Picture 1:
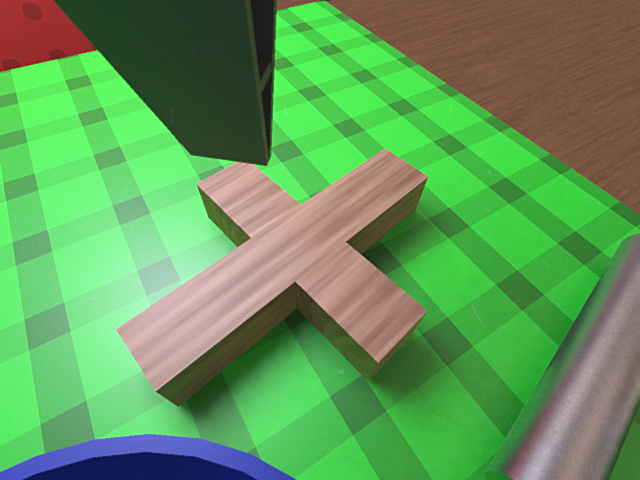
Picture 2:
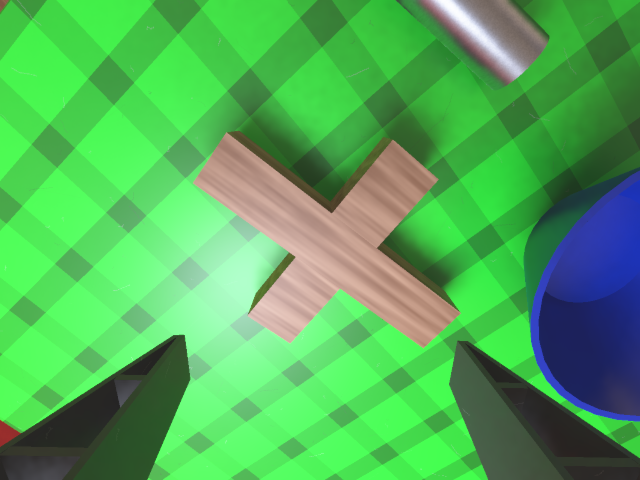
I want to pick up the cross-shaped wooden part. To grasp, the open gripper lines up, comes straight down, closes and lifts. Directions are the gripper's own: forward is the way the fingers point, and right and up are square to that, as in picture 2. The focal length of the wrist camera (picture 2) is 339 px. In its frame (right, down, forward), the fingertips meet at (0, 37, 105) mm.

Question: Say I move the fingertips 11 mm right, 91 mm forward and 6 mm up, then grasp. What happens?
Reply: It's held firmly, and lifts cleanly.

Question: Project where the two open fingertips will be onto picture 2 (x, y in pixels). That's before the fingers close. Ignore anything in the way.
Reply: (266, 241) and (413, 244)
